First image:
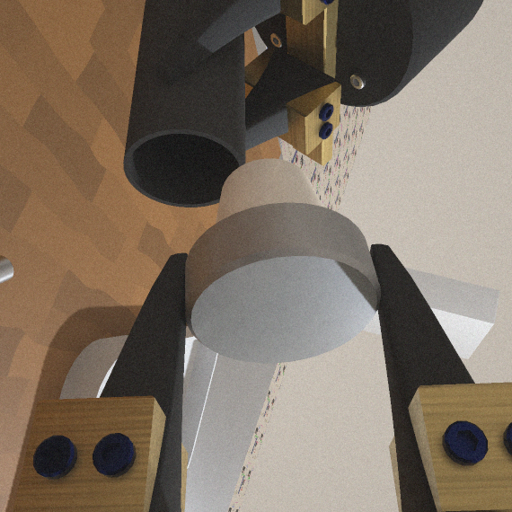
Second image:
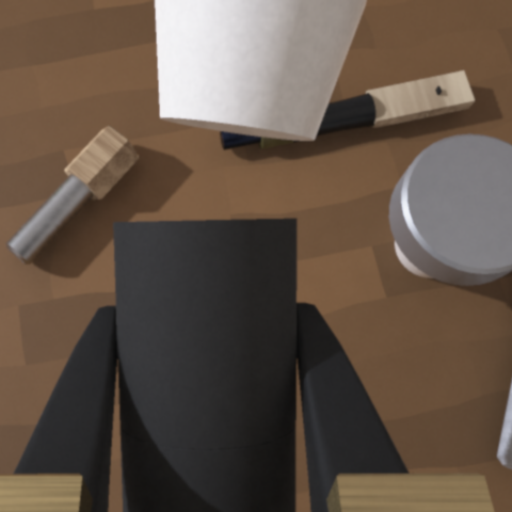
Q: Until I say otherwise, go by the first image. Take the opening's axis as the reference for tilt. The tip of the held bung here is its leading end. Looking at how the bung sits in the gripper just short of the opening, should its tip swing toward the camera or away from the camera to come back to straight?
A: Its tip should swing 10° toward the camera.

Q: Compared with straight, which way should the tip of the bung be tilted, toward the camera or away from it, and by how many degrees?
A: Toward the camera, 10°

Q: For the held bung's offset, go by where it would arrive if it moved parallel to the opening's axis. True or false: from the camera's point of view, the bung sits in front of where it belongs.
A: True

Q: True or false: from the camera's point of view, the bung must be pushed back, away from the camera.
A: True

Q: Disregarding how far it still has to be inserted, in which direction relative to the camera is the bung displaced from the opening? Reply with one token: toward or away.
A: toward

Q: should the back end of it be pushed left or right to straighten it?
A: left

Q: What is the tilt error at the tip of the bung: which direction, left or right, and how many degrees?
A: Left, 4°

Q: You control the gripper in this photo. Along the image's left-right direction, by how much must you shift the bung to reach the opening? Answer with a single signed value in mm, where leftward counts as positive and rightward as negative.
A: +18.7 mm

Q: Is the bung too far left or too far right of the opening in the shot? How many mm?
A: Right, 18.7 mm
